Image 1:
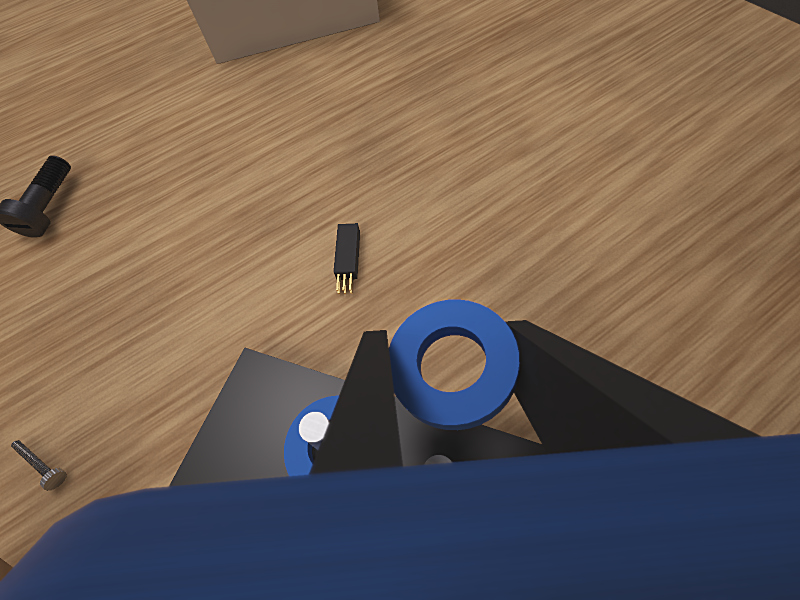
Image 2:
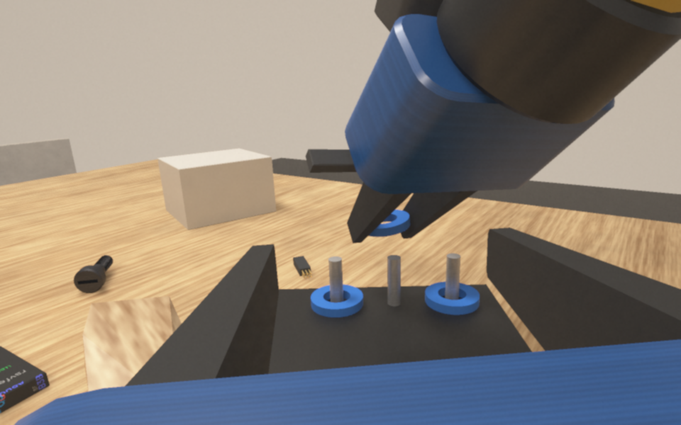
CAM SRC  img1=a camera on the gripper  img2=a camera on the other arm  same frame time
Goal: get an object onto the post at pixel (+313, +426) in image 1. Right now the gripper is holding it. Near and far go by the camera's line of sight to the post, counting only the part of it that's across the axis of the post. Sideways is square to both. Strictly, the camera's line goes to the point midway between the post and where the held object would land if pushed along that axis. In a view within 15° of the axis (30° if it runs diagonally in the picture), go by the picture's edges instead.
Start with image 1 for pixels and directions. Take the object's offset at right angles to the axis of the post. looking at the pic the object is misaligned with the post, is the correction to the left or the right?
to the left
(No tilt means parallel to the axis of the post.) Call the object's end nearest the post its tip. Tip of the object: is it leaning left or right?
Right.
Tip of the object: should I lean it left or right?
Left.
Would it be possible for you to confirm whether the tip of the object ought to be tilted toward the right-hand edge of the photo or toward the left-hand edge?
It ought to be tilted toward the left-hand edge.
